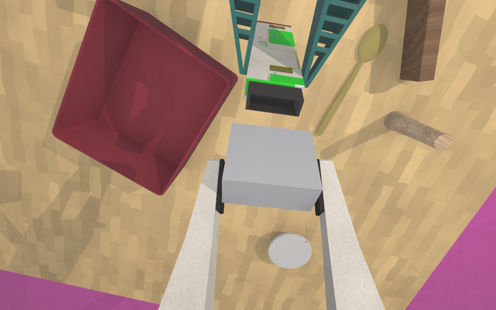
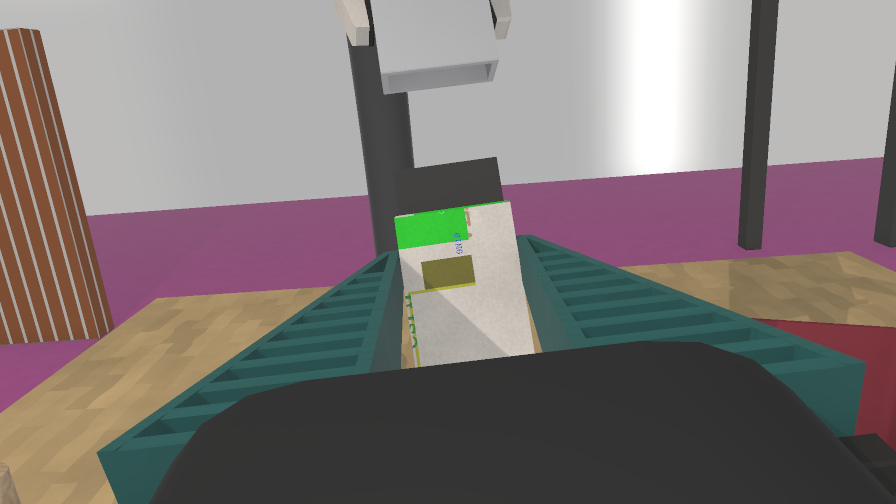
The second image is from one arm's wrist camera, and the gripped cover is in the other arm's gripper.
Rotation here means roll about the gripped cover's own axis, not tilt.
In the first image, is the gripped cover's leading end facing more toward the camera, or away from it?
away

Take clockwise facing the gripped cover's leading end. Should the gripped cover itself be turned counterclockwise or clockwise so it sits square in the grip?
clockwise
